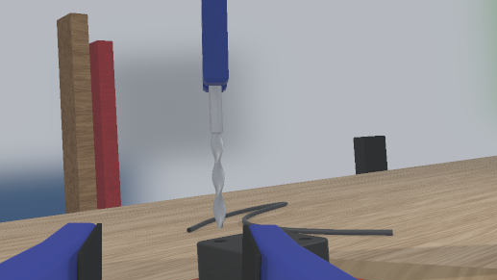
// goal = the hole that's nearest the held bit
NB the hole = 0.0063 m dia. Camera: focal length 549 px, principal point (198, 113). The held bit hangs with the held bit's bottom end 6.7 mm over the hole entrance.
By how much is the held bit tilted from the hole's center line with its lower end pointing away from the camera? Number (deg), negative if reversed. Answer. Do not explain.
+2

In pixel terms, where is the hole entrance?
(220, 241)

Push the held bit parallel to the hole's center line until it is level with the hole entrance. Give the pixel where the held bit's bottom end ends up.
(221, 242)

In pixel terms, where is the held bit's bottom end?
(220, 227)

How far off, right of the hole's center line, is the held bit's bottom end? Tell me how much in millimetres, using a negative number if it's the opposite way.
+0.2

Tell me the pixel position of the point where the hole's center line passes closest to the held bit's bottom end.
(219, 226)

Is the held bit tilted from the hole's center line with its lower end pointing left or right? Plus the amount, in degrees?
1 degree left

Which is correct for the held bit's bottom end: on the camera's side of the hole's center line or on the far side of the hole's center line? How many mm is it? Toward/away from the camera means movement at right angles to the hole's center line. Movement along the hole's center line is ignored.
Hard to tell from this view: somewhere between 12.0 mm to the camera's side and 1.0 mm to the camera's side. I'd look again from closer, or from another side.
